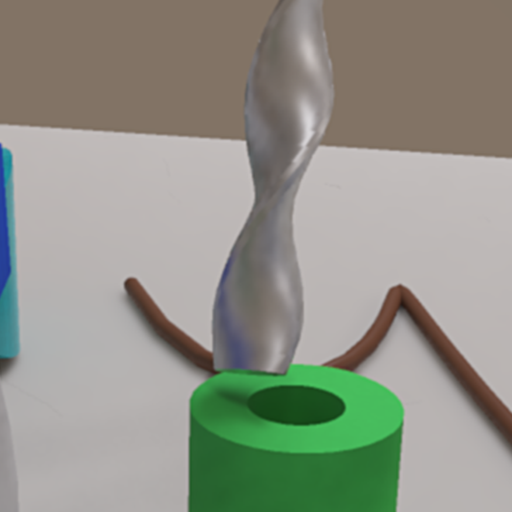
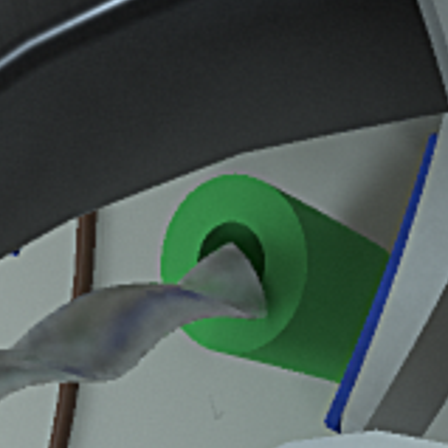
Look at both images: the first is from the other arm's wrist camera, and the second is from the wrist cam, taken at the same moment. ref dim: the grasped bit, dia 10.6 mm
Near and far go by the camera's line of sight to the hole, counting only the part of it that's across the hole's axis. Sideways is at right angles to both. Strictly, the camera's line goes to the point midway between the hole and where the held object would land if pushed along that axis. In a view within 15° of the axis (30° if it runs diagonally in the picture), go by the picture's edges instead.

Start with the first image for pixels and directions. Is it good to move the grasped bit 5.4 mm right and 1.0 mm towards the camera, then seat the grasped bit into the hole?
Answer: Not yet. Tilt the grasped bit's tail end 6° left and 29° towards the camera, pivoting on its leading end. Then make that move, and push it straight in.
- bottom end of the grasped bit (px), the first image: (249, 372)
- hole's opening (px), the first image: (296, 404)
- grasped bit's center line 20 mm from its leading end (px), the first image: (274, 203)
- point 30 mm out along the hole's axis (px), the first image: (308, 145)
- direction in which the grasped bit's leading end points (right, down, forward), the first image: [-0.14, 0.98, -0.15]
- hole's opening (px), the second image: (230, 262)
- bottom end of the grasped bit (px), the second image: (246, 280)
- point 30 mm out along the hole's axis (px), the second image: (96, 216)
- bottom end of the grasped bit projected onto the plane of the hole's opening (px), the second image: (258, 285)
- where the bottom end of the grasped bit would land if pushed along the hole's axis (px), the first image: (249, 399)
